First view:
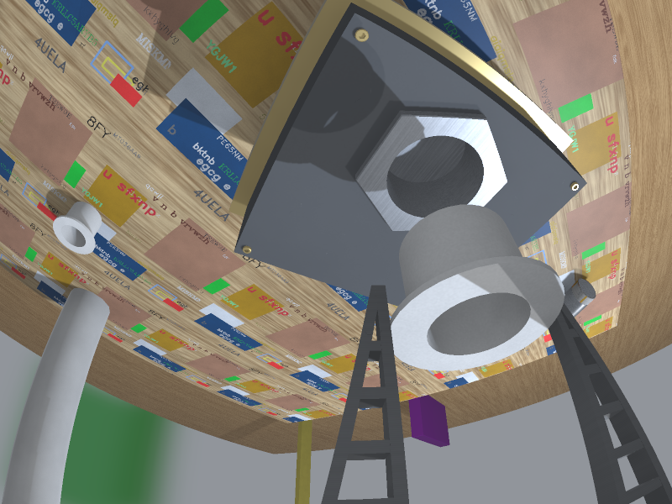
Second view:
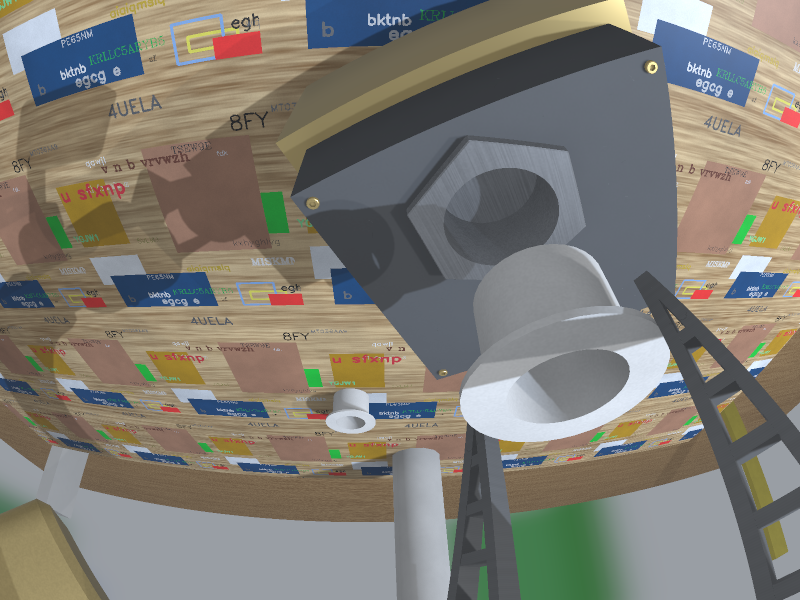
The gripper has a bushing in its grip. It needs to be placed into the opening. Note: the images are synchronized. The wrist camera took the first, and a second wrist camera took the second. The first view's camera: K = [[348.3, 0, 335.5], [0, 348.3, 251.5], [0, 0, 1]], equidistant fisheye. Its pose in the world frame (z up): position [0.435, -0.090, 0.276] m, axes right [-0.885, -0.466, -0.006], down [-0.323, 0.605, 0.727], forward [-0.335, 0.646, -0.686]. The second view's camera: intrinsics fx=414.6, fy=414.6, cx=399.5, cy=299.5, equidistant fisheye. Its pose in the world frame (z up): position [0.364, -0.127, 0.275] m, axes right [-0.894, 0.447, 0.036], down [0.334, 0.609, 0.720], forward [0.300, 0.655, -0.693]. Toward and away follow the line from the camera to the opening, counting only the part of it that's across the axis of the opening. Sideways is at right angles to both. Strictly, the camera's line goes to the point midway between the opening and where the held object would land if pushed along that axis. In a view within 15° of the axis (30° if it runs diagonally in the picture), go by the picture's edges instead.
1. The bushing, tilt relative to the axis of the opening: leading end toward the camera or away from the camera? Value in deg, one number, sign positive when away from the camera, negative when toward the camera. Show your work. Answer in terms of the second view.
Leading end at (540, 299)
30 mm back along its center line: (568, 388)
If it were straight, that would be at (570, 390)
The difference has a component of 2.6 px toward the camera
At about 1.91 px/mm, that's 2.6 / 1.91 = 1.4 mm
Its rear end leans asin(1.4 / 30) = 3° that way, so its leading end points away from the camera
Final answer: +3
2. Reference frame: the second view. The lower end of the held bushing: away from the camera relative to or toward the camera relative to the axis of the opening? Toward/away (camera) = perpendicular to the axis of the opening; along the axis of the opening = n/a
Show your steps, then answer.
The second view: leading end at (540, 299), opening at (502, 220)
The first view: leading end at (455, 250), opening at (436, 180)
Let g be the gap along the axis, d the offset away from the second view's camera, and s the offset to the right in the second view
s ≈ 2.2 mm
In the second view it looks 24.2 mm out along the axis: 0.62 g + 0.79 d - 0.01 s = 24.2
In the first view it looks -1.8 mm across the axis (right is positive): -0.81 d + 0.58 s = -1.8
Solving: g = 34.2 mm, d = 3.8 mm
Final answer: Away
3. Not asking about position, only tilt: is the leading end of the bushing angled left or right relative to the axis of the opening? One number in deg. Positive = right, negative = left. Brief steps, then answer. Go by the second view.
Leading end at (540, 299)
30 mm back along its center line: (568, 388)
If it were straight, that would be at (570, 390)
The difference has a component of 1.5 px left
At about 4.19 px/mm, that's 1.5 / 4.19 = 0.4 mm
Its rear end leans asin(0.4 / 30) = 1° that way, so its leading end points right
Final answer: +1
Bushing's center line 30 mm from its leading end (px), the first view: (479, 325)
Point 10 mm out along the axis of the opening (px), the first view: (442, 195)
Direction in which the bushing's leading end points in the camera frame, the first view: [-0.01, -0.69, 0.72]
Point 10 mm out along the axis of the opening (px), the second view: (509, 238)
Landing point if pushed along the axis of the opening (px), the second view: (512, 226)
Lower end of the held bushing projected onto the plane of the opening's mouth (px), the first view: (435, 189)
